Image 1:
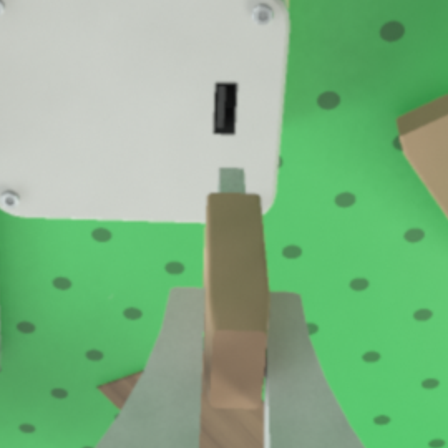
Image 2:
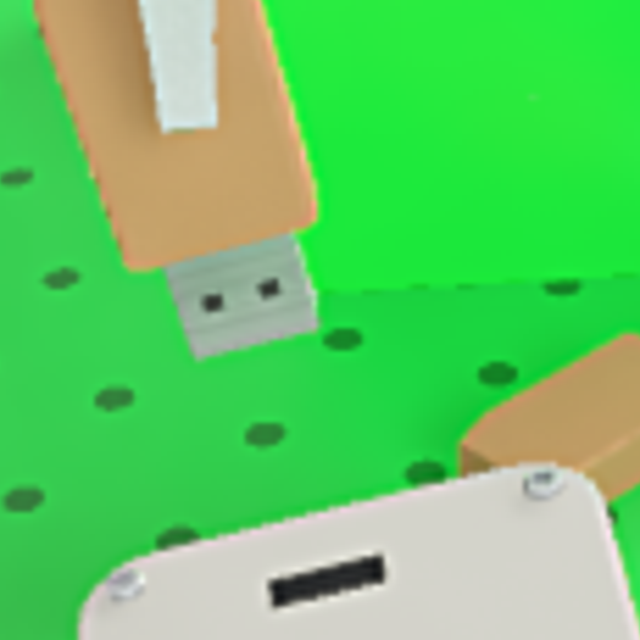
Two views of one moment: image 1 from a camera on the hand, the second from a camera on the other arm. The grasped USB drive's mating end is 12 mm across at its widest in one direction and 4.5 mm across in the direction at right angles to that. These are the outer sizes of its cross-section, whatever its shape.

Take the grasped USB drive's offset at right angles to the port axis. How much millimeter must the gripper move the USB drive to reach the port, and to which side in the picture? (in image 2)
1.0 mm to the left
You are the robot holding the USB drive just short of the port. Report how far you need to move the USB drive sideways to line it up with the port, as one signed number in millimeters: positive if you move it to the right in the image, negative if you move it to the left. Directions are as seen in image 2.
-1.0 mm
